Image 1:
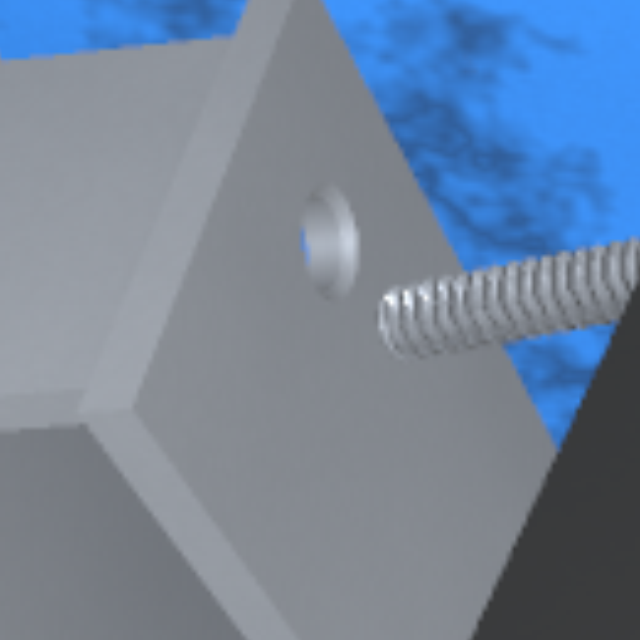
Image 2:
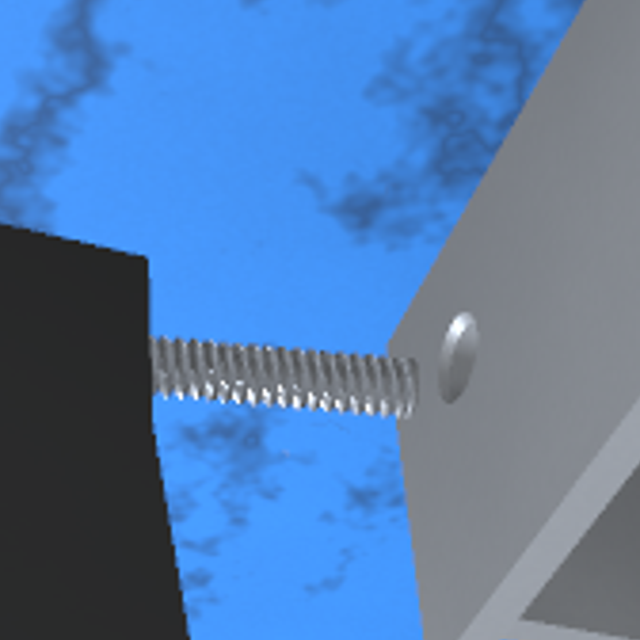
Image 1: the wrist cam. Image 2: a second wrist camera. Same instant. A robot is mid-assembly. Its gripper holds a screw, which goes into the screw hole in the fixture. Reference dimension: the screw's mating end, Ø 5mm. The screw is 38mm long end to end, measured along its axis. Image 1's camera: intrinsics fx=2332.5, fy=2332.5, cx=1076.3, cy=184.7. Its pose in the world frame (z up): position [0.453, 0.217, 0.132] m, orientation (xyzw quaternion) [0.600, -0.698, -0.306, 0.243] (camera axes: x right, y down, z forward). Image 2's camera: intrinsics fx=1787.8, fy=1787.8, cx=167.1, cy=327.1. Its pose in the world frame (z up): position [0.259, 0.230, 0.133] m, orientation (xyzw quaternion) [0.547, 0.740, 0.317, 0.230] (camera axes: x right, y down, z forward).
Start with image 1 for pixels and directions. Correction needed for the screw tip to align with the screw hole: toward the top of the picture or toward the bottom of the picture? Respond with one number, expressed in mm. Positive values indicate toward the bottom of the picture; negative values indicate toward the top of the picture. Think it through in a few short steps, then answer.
Tip at (397,324), screw hole at (330,242)
Gap along the axis ≈ 5.4 mm
Pushed straight in, it lands at (315,331)
Its miss has a component of 87.6 px toward the bottom of the picture
Scale that way ≈ 15.9 px/mm
Offset = 87.6 / 15.9 = 5.5 mm
So: -5.5
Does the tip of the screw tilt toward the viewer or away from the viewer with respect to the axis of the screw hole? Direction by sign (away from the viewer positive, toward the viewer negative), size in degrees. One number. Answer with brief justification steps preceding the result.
If it were straight, the screw would be seen about 66° from end-on
It's seen about 59° from end-on
Its rear end leans 66 - 59 = 7° toward the viewer, so its tip points away from the viewer
So: +7
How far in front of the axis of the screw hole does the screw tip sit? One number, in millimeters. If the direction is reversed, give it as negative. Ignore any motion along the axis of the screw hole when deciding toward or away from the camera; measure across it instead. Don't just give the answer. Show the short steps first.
Image 1: tip at (397,324), screw hole at (330,242)
Image 2: tip at (411,388), screw hole at (457,357)
Let g be the gap along the axis, d the offset away from image 1's camera, and s the offset downward in image 1
s ≈ 5.5 mm
In image 1 it looks 3.4 mm out along the axis: 0.9 g + 0.43 d - 0.01 s = 3.4
In image 2 it looks 3.1 mm across the axis (down is positive): -1.0 d = 3.1
Solving: g = 5.3 mm, d = -3.1 mm
So: +3.1
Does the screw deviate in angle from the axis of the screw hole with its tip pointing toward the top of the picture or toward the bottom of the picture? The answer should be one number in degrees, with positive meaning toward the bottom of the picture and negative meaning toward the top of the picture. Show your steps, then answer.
Tip at (397,324)
10 mm back along its center line: (542,296)
If it were straight, that would be at (551,310)
The difference has a component of 15.5 px toward the top of the picture
At about 16.37 px/mm, that's 15.5 / 16.37 = 0.9 mm
Its rear end leans asin(0.9 / 10) = 5° that way, so its tip points toward the bottom of the picture
So: +5
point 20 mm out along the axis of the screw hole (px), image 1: (632,213)
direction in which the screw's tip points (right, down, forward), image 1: [-0.95, 0.19, 0.25]
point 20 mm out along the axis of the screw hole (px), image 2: (225,308)
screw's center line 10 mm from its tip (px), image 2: (286,377)
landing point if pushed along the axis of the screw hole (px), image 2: (474,401)
